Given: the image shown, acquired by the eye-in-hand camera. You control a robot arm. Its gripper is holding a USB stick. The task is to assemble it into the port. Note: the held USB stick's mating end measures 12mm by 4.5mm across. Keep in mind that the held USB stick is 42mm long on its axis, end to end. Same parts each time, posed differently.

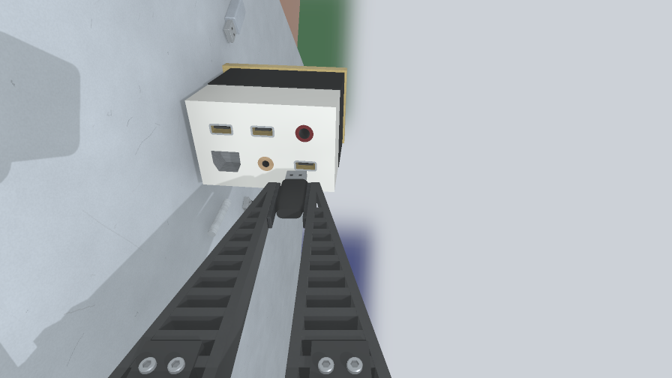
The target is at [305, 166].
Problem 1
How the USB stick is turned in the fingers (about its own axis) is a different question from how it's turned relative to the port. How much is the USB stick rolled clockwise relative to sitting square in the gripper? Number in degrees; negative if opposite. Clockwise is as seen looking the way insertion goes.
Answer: 0
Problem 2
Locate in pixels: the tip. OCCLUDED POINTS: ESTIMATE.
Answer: [297, 173]
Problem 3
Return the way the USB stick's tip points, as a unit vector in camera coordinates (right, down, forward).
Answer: [0.00, -0.52, 0.85]

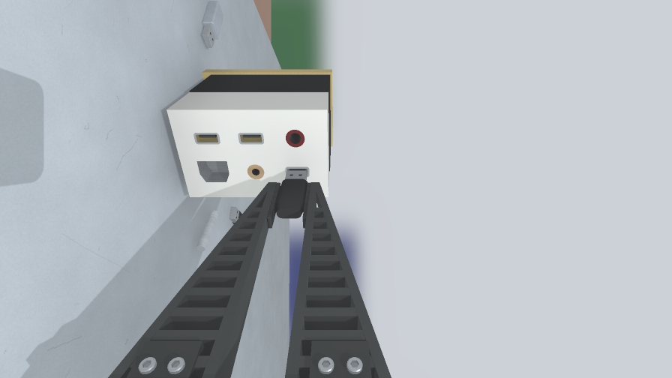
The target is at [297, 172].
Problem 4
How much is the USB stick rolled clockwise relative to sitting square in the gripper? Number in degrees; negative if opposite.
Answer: 0
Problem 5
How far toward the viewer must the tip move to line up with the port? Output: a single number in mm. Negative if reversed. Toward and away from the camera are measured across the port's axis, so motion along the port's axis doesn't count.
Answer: 0
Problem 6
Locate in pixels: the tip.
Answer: [297, 173]
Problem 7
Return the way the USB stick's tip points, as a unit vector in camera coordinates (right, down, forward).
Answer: [0.00, -0.52, 0.85]

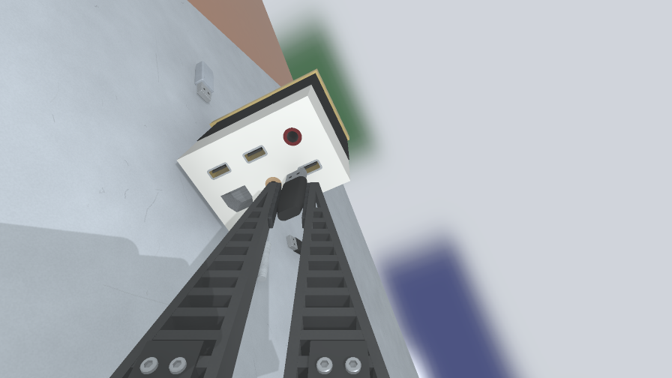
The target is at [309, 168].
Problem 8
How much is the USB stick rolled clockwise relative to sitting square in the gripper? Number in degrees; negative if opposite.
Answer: -27
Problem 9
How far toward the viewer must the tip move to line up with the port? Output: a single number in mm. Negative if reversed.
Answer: 4
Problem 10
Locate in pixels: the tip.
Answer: [297, 173]
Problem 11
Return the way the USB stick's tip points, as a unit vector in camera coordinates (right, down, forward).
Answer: [0.00, -0.52, 0.85]

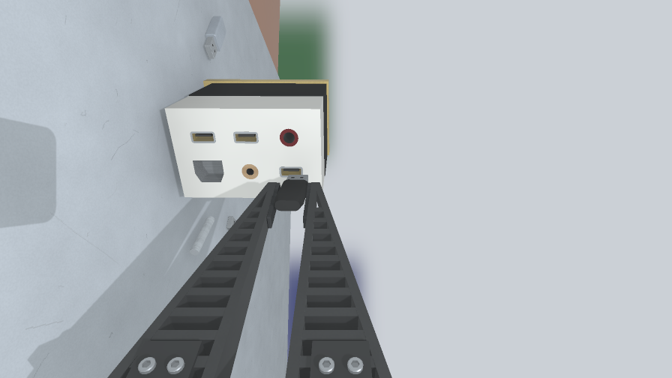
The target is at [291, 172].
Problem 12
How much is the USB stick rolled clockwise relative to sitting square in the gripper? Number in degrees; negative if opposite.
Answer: 0
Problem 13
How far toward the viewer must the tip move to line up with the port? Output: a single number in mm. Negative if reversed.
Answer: 0
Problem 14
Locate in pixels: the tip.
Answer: [298, 178]
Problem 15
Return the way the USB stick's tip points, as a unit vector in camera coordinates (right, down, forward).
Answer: [0.03, -0.36, 0.93]

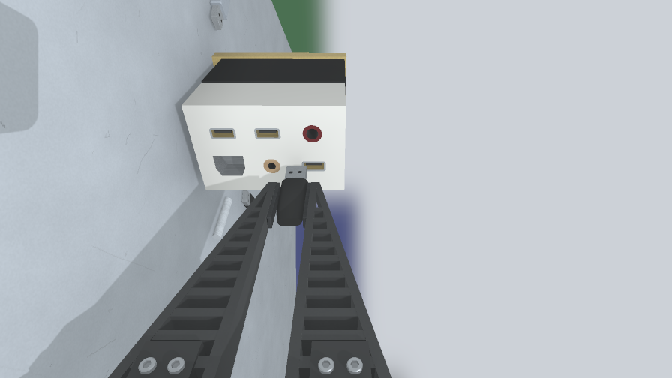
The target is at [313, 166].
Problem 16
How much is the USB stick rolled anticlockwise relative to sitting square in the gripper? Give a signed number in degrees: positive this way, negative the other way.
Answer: 4
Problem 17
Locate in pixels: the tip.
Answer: [297, 168]
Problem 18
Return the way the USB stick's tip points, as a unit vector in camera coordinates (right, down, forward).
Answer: [0.01, -0.70, 0.72]

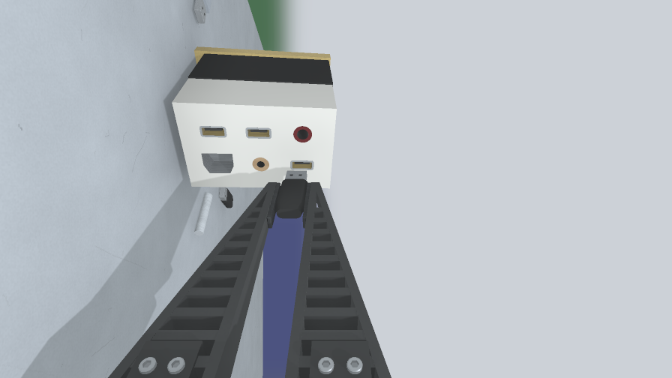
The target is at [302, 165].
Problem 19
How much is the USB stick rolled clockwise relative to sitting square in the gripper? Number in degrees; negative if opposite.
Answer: 0
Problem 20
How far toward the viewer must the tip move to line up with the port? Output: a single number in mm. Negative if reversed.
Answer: 0
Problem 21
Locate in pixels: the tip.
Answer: [297, 173]
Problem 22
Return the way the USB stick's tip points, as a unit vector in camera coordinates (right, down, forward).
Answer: [0.00, -0.52, 0.85]

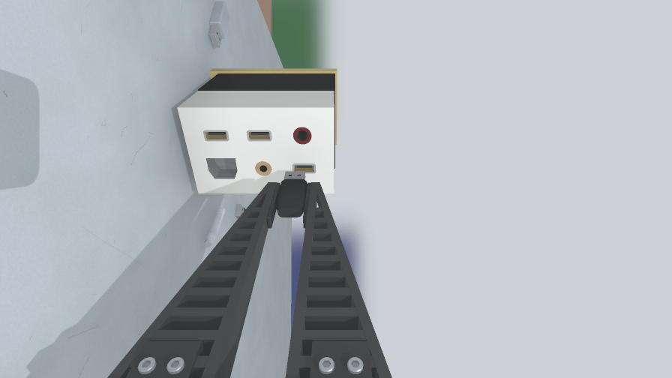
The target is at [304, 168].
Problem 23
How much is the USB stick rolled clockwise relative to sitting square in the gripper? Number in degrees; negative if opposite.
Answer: 0
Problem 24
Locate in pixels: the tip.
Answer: [295, 174]
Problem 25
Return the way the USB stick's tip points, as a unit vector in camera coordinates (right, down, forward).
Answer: [-0.04, -0.50, 0.87]

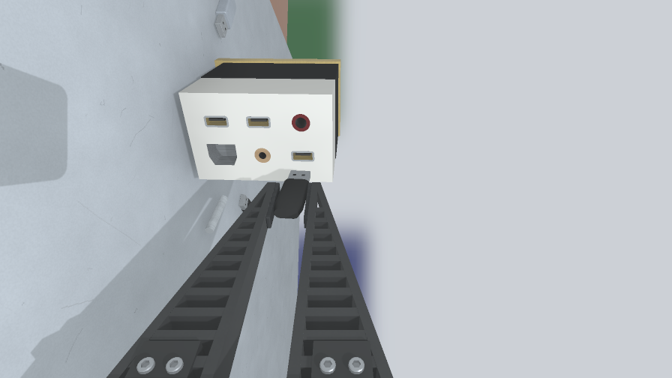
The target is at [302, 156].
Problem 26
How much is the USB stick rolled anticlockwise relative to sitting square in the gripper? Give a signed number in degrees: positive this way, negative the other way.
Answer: 0
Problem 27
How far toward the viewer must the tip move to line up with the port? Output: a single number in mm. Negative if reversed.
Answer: 5
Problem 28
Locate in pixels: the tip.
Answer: [300, 173]
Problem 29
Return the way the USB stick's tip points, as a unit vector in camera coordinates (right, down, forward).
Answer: [0.09, -0.52, 0.85]
